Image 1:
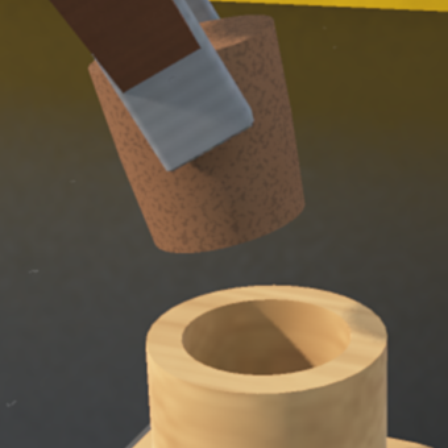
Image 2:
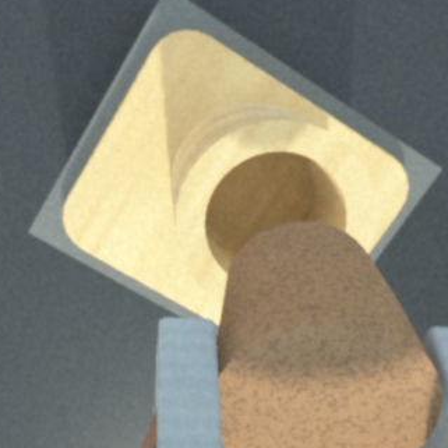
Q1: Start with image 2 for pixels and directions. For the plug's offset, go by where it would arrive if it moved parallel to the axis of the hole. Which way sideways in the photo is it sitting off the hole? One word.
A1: right

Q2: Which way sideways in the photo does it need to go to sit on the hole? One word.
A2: left

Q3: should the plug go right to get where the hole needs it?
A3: no

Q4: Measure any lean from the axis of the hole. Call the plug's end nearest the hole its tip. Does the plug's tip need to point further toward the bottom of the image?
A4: Yes

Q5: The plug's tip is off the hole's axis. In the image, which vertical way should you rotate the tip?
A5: Down

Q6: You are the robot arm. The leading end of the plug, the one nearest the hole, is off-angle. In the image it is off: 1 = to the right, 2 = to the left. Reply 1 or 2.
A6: 1

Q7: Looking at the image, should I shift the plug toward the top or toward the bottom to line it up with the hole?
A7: Shift it toward the top of the image.

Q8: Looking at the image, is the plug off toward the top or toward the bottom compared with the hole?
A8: It's off toward the bottom of the image.
